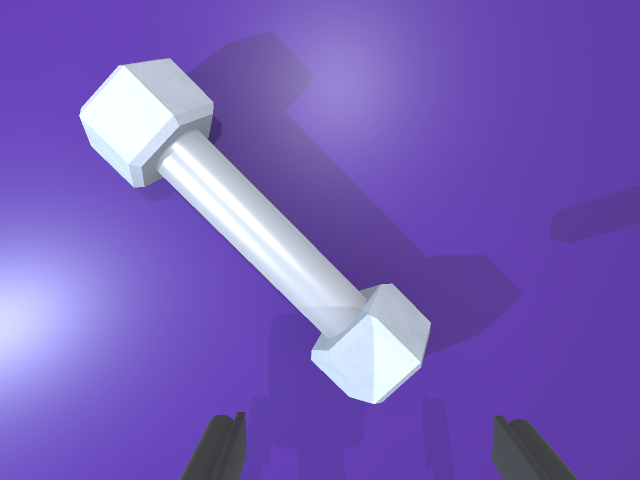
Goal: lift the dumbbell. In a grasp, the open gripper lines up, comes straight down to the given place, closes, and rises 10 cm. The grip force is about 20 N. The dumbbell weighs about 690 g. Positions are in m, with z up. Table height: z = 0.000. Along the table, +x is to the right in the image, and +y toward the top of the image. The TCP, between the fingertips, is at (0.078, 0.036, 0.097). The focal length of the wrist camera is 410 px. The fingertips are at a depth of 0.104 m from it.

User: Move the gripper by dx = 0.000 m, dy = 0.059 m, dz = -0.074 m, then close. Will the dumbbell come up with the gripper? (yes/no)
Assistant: no

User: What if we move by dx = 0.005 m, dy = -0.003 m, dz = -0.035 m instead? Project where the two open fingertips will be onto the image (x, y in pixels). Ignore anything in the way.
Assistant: (281, 380) and (465, 382)
